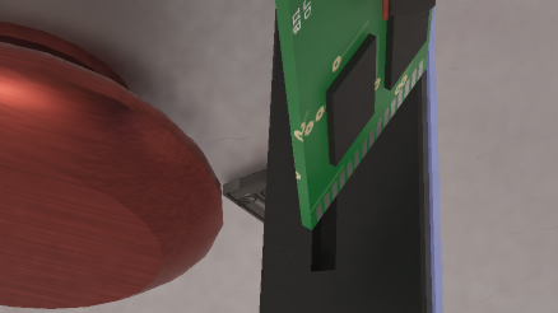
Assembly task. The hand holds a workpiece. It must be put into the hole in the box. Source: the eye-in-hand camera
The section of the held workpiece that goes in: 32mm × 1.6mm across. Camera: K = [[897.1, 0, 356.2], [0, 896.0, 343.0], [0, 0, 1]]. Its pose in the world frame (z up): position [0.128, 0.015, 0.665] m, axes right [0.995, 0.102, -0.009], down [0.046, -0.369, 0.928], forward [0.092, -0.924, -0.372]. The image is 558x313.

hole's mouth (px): [325, 171]
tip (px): [366, 144]
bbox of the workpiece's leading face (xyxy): [302, 64, 426, 231]
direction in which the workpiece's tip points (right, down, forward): [0.00, 0.37, 0.93]
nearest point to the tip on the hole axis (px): [315, 143]
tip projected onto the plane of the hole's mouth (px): [374, 172]

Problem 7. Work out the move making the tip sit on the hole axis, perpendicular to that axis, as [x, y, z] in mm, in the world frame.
[-7.3, -2.1, -1.0]

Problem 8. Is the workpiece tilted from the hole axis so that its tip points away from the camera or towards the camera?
away

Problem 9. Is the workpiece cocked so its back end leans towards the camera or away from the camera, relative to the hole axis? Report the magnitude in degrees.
3° towards

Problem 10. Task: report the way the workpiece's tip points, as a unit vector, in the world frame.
[0.10, -0.99, 0.00]

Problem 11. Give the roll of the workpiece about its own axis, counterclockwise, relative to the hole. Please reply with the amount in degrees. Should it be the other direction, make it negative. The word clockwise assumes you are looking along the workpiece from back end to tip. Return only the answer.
-31

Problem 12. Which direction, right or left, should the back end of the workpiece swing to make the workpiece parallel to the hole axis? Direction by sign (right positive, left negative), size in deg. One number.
-10

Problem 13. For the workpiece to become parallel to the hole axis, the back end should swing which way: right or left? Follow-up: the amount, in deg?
10° left

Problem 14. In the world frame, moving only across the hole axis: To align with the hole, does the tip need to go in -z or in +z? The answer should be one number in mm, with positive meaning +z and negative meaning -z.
-1.0

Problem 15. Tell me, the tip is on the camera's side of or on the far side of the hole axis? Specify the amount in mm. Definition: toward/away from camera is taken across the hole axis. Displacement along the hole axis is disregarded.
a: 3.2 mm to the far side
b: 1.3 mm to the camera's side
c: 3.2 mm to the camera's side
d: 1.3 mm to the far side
c

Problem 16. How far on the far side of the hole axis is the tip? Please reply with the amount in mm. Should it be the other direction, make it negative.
-3.2

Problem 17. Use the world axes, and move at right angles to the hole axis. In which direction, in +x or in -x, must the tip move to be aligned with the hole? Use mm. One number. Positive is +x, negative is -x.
-7.3

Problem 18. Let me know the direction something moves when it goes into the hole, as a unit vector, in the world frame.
[0.28, -0.96, 0.00]
